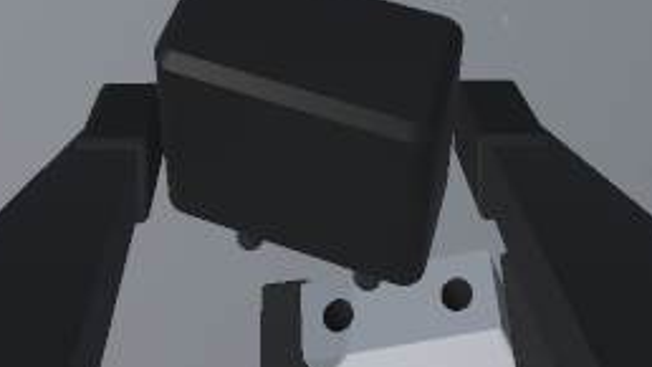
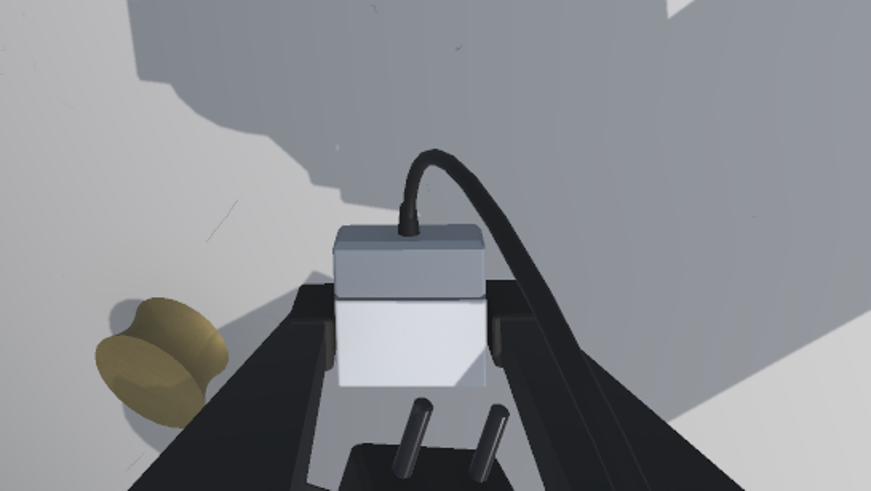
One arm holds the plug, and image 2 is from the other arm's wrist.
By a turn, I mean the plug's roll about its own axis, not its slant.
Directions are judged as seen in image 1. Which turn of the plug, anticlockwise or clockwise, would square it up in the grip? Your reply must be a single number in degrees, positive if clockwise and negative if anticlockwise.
-20.0

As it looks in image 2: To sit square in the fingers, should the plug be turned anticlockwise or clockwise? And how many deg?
Clockwise, 20.0 degrees
